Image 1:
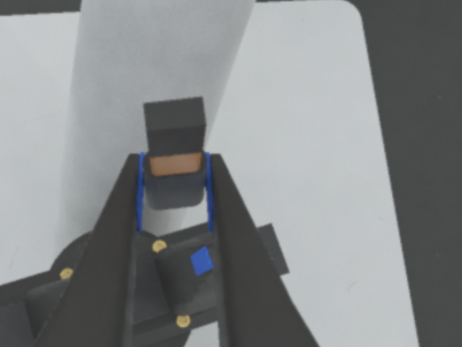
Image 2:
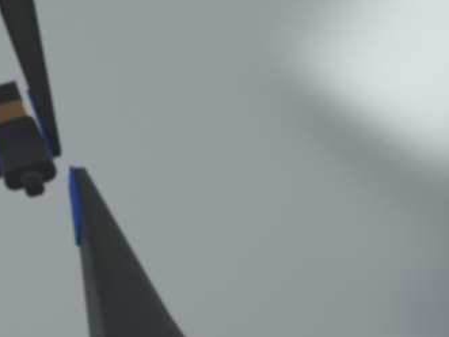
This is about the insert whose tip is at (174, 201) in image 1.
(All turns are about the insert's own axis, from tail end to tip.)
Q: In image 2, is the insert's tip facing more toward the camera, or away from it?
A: Toward

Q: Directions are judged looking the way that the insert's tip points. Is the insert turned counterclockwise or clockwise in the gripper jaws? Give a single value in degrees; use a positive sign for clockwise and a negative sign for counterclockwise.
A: -6.4

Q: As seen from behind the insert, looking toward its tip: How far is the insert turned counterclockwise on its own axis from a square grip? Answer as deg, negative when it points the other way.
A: 6.4
